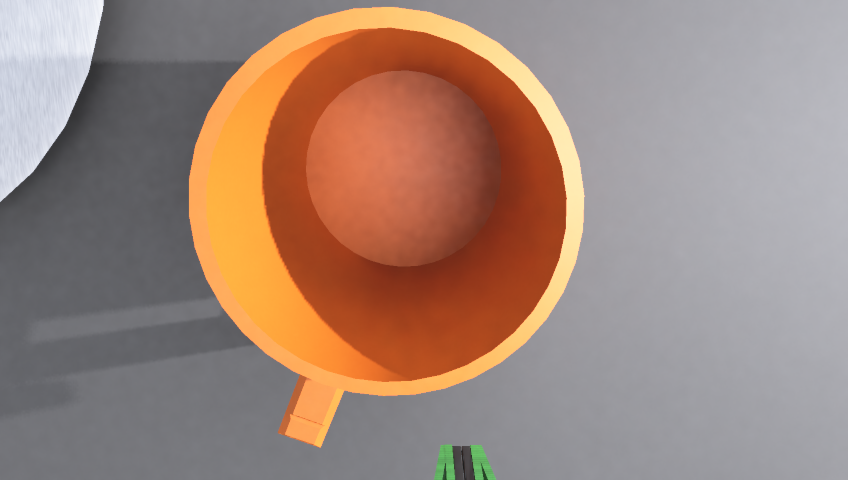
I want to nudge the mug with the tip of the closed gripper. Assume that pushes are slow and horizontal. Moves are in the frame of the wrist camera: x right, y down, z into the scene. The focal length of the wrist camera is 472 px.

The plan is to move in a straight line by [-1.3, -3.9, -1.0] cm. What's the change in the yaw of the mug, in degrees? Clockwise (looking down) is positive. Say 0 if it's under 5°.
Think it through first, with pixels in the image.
The push goes from [460, 459] to [409, 311].
In the image, it goes mostly up.
The center of mass is at [392, 204]. Projected to the push's height, it's at [379, 237].
The push's line passes through the center of mass.
Pushing up, through the center of mass, slides it with almost no turn.
Answer: 0
